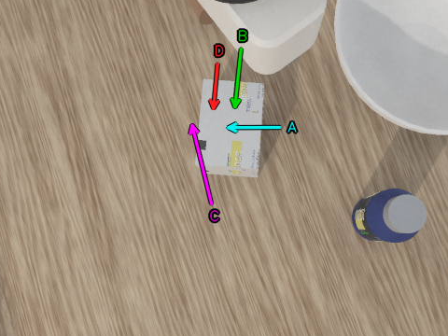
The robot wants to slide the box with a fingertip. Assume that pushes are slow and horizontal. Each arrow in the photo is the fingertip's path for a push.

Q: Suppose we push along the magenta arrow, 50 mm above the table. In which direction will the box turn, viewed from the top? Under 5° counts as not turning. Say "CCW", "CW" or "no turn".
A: CW
